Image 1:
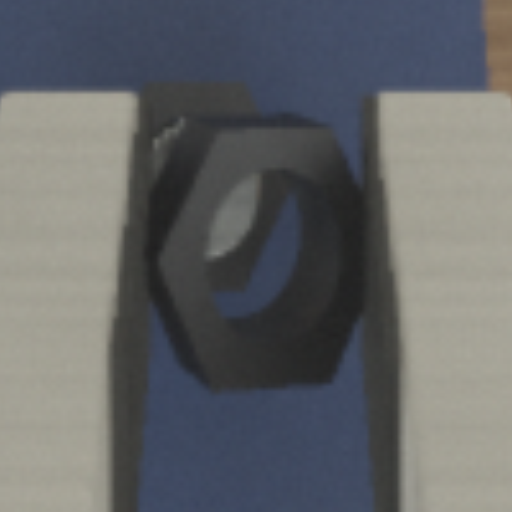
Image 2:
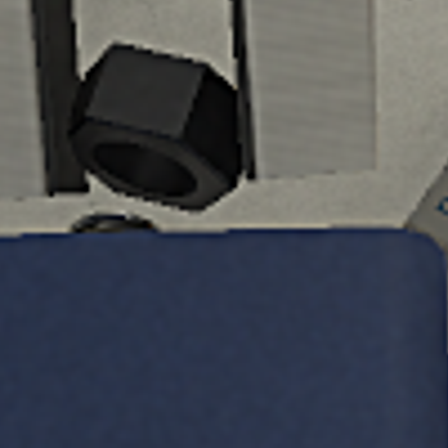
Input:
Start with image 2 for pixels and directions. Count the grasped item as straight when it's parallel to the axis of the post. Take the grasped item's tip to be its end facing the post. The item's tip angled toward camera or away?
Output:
away
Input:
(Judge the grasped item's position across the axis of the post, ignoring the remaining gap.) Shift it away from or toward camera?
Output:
Away
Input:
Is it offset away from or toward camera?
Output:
Toward
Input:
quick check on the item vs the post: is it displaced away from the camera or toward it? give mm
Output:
toward the camera, 3 mm
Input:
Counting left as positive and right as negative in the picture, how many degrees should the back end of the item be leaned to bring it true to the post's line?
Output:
15.1°
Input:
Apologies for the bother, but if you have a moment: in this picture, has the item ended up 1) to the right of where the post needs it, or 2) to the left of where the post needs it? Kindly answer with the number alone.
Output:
1
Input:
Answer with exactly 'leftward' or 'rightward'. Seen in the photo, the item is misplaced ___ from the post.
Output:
rightward
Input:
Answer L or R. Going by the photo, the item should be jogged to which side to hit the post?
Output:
L
